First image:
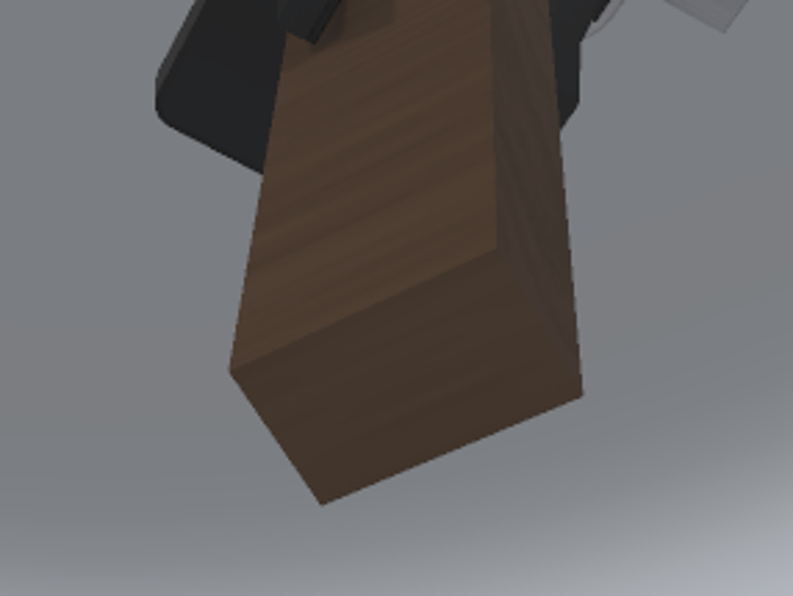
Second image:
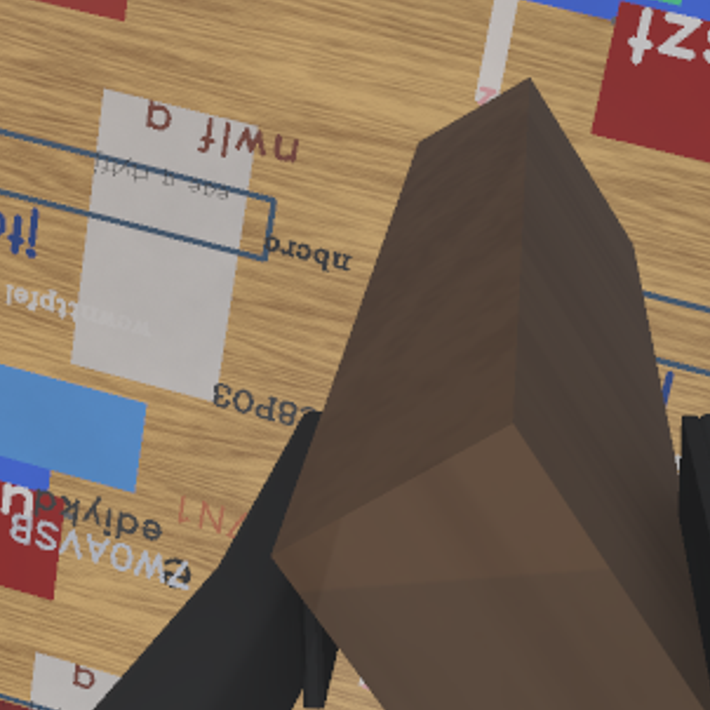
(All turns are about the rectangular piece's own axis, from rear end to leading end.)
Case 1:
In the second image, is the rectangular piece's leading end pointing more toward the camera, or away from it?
away
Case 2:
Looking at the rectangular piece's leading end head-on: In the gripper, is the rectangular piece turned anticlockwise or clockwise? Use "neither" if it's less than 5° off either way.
clockwise
